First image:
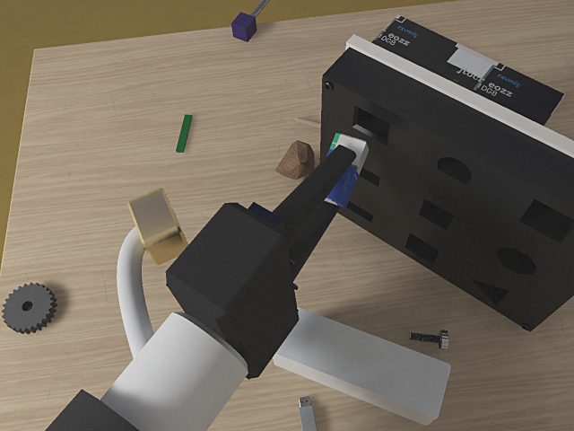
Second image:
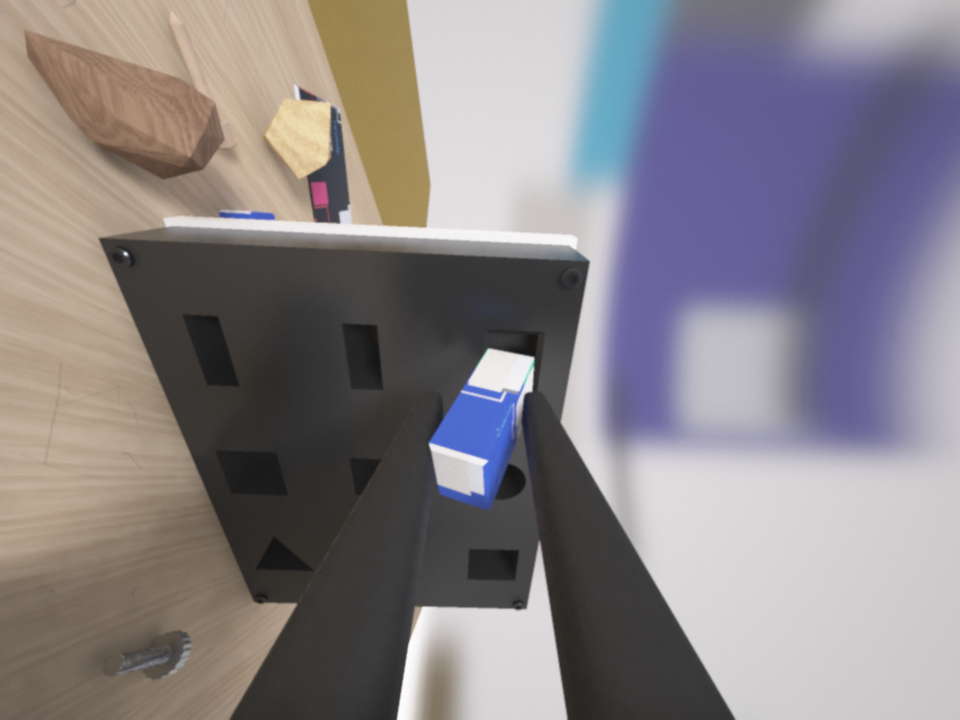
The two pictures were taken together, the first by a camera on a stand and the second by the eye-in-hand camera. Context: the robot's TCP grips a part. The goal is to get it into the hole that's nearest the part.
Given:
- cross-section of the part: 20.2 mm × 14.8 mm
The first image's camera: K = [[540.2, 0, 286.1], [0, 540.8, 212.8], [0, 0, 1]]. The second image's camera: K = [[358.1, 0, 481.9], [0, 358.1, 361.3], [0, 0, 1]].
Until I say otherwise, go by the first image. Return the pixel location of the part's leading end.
(353, 140)
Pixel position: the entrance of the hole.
(370, 125)
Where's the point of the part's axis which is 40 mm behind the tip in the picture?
(329, 198)
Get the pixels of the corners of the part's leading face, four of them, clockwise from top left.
(338, 132), (365, 141), (368, 147), (341, 139)
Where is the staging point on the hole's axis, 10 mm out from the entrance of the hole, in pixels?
(362, 136)
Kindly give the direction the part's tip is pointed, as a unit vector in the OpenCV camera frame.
[0.38, -0.92, 0.09]
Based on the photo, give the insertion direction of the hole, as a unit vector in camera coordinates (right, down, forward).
[0.60, -0.71, 0.37]
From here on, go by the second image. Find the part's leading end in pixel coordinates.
(511, 376)
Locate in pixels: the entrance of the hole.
(511, 364)
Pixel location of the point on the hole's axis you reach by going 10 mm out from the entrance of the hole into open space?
(514, 378)
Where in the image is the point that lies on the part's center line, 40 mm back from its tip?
(461, 476)
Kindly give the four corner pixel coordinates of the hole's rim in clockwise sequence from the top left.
(490, 334), (539, 337), (532, 391), (486, 389)
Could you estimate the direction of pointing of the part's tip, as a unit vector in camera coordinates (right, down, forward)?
[0.36, -0.59, 0.73]
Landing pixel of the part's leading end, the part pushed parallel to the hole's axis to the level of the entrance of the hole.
(508, 355)
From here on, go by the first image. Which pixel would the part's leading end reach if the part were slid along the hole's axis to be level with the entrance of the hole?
(366, 125)
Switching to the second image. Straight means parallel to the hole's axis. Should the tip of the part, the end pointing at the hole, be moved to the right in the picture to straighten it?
No
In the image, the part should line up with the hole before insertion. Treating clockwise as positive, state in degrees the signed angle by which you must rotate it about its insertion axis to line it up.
+3°
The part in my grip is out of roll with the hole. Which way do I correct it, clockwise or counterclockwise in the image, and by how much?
Clockwise, by 3°.
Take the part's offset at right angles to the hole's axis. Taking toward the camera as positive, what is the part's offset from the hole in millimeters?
3.7 mm
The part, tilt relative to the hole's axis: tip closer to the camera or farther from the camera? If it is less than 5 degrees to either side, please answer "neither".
closer
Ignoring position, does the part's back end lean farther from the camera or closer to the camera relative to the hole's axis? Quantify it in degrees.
farther, 8 degrees
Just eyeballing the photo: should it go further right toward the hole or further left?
It should go further right.
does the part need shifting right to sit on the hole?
yes
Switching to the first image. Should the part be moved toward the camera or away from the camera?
toward the camera
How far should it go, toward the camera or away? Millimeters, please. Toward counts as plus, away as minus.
+2.7 mm
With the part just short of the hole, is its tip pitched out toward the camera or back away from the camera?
Out toward the camera
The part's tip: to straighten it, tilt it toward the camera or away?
Away, by 16°.
